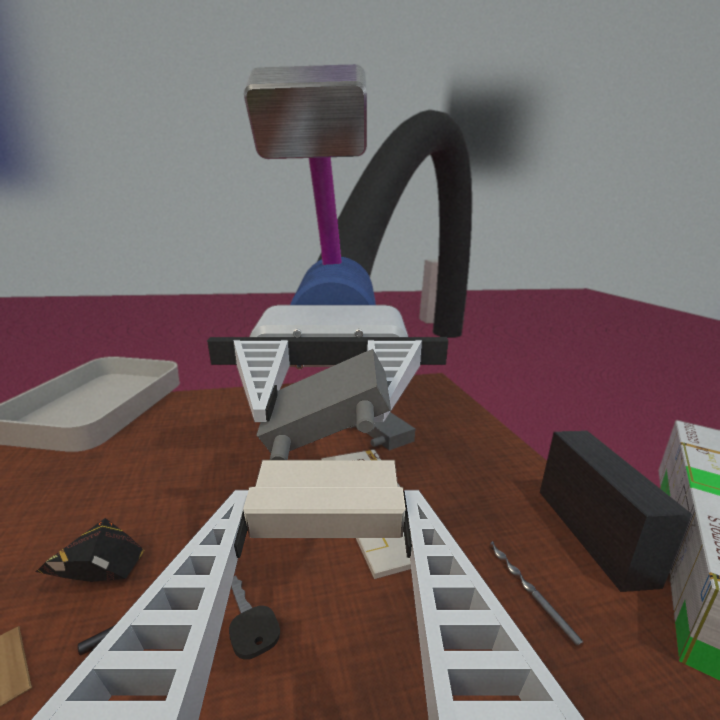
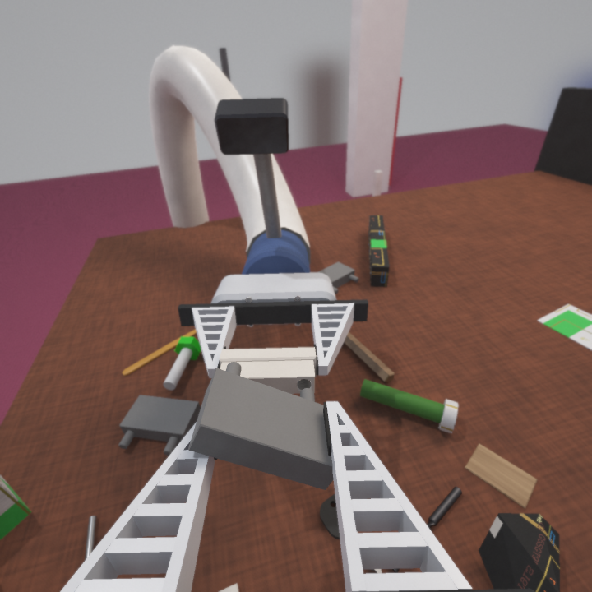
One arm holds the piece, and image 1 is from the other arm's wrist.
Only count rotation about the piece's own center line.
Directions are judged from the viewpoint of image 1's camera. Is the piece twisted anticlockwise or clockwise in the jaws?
anticlockwise
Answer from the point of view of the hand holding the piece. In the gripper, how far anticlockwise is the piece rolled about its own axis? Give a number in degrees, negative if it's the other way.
-27
